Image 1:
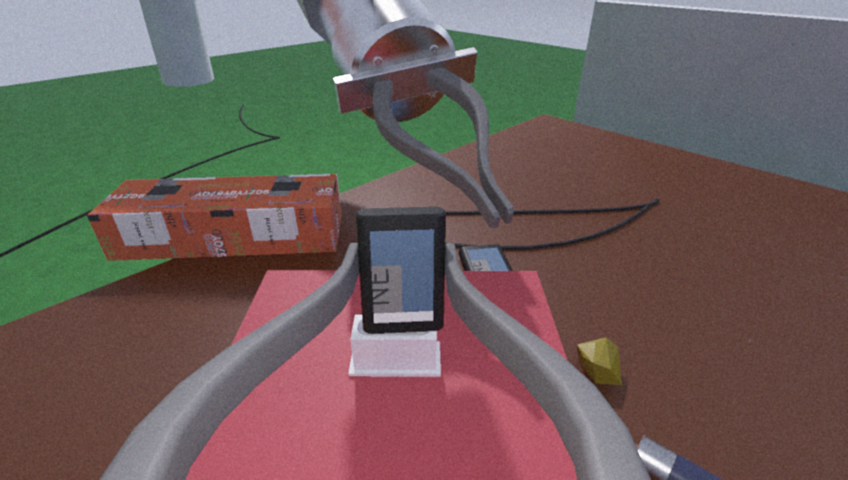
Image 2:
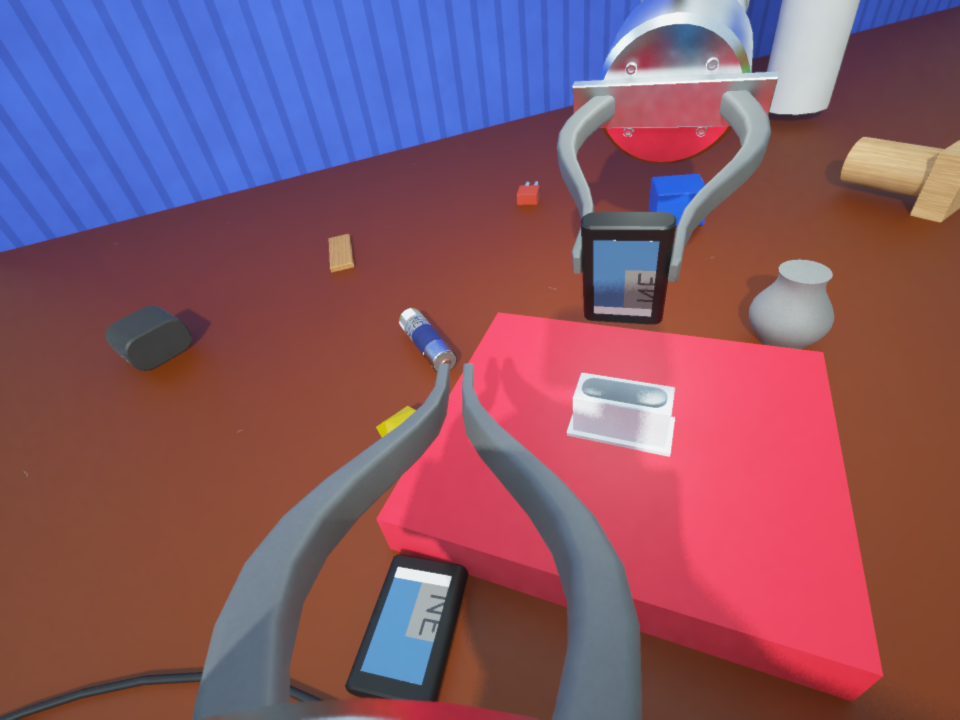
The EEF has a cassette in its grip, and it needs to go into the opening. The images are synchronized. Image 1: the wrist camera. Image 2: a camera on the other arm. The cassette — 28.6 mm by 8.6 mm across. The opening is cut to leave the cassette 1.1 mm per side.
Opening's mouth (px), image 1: [394, 326]
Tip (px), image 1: [403, 327]
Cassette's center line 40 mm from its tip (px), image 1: [401, 220]
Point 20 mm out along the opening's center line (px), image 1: [392, 288]
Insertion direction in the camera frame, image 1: [0.00, 0.84, 0.54]
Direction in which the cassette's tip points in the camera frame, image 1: [0.00, 0.93, 0.38]
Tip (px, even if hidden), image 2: [622, 315]
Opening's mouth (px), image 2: [623, 392]
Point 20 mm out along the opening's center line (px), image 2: [627, 350]
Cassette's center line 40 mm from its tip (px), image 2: [627, 227]
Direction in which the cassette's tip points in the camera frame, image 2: [0.18, 0.63, 0.76]
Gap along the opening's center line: 19.4 mm
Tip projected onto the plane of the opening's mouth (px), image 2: [619, 354]
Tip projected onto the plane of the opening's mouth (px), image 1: [404, 364]
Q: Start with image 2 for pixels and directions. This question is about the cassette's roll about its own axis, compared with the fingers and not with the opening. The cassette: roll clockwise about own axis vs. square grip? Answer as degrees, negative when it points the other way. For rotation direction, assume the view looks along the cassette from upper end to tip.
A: -5
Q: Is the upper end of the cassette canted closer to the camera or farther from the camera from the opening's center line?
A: Closer
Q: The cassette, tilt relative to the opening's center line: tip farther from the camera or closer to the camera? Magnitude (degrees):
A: Farther, 10 deg
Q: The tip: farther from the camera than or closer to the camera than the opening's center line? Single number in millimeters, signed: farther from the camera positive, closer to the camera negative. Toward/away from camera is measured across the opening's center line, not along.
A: 21.2
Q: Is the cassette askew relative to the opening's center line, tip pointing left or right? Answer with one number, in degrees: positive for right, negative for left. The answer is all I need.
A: 1
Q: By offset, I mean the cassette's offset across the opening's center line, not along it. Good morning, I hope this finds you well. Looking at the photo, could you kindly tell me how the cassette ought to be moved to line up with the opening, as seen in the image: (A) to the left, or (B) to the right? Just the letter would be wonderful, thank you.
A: B
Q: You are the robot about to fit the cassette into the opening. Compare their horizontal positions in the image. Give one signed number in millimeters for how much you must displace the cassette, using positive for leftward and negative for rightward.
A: -2.8 mm
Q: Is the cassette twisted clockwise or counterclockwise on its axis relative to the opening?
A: Counterclockwise
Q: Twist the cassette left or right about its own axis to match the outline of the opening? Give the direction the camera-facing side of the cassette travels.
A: Left
